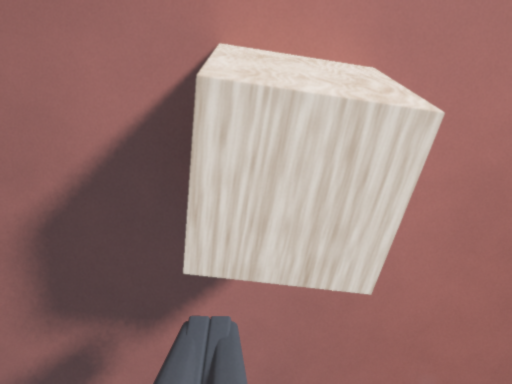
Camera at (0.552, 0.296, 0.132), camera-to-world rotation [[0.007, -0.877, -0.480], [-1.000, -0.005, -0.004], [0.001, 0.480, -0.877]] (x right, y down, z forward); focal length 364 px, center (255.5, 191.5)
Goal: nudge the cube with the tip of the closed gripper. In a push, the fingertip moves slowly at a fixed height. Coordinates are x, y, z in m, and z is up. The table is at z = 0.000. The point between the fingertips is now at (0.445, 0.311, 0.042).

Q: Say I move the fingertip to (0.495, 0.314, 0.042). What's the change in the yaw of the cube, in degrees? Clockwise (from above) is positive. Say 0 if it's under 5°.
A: 26
